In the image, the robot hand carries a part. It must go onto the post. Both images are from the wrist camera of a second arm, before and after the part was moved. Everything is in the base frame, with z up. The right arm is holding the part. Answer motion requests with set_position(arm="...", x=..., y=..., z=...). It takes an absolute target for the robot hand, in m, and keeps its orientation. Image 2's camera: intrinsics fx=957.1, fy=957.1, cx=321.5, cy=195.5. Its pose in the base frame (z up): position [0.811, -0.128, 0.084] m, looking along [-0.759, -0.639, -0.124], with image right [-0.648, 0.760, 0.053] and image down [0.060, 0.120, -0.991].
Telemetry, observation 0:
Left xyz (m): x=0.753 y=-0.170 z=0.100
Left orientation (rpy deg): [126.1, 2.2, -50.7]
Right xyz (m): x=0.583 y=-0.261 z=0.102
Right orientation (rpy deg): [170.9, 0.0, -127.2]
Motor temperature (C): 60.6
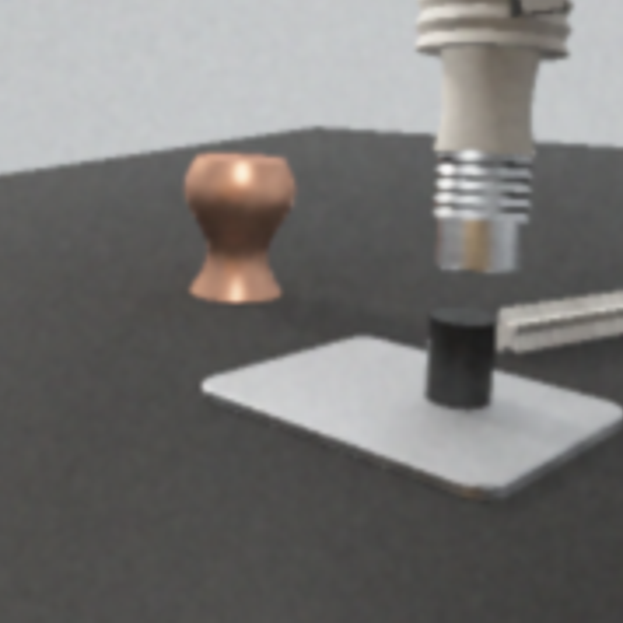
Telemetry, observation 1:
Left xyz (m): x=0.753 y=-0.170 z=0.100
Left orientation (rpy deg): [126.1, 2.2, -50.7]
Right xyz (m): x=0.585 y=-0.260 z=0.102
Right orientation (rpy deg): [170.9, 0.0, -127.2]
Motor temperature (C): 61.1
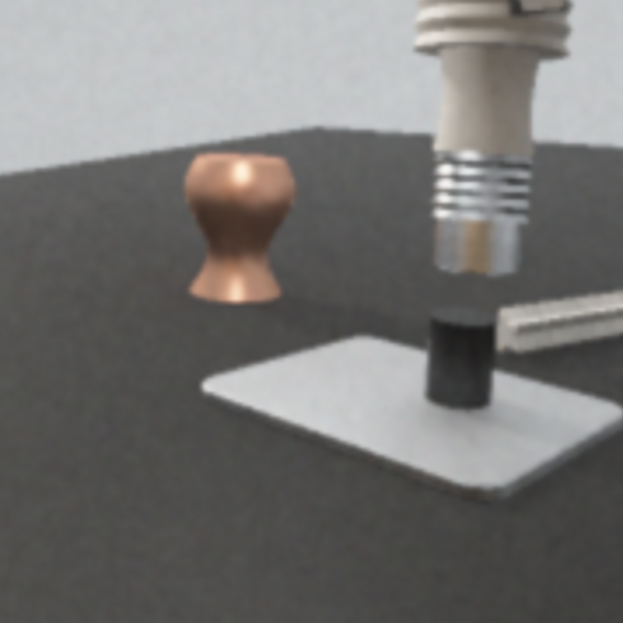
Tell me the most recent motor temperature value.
61.1 C
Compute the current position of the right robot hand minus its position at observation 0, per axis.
x=0.002 y=0.001 z=0.000
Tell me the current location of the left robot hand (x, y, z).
x=0.753 y=-0.170 z=0.100
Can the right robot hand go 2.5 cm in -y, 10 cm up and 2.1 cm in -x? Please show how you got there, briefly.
Now at x=0.585 y=-0.260 z=0.102
Move by x=-0.021 y=-0.025 z=0.100
x: 0.585 - 0.021 = 0.564
y: -0.260 - 0.025 = -0.285
z: 0.102 + 0.100 = 0.202
=> set_position(arm="right", x=0.564, y=-0.285, z=0.202)
